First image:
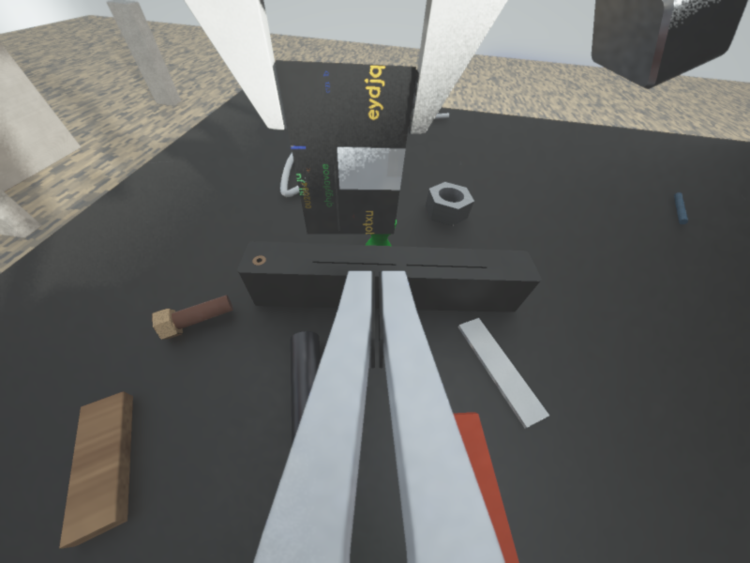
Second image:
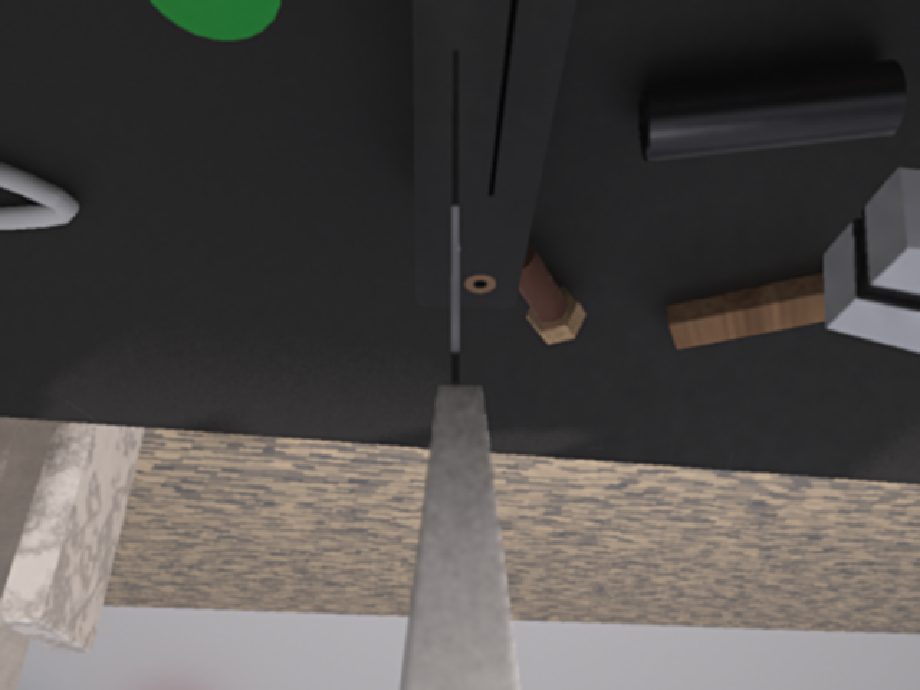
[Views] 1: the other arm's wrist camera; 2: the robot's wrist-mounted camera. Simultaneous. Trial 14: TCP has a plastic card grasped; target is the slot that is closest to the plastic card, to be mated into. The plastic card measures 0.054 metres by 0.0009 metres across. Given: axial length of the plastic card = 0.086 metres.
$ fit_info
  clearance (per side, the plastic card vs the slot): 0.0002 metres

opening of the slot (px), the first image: (354,263)
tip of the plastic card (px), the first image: (351,233)
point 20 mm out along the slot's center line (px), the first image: (354,240)
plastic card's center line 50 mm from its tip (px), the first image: (349,155)
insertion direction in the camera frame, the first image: [-0.05, 0.63, 0.78]
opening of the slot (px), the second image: (502,100)
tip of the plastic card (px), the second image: (456,174)
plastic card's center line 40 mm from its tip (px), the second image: (456,360)
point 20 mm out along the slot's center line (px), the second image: (505,175)
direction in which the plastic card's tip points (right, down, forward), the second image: [0.00, -0.86, 0.51]
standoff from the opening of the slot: 17.6 mm
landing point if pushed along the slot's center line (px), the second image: (456,109)
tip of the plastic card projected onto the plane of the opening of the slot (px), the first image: (351,253)
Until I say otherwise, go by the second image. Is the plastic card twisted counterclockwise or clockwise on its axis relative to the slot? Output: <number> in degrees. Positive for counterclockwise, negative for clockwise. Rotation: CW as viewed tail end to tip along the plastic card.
3
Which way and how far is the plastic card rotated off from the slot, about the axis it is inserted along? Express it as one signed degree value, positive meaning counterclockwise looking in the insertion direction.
+3°
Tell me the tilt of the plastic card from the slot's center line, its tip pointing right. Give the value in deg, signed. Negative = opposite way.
0
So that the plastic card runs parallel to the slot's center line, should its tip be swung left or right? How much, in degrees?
0°
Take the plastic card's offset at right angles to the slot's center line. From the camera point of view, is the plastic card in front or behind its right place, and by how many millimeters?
Behind, 1.7 mm
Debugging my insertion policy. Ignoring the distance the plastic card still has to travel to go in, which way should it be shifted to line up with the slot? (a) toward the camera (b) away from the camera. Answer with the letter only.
a
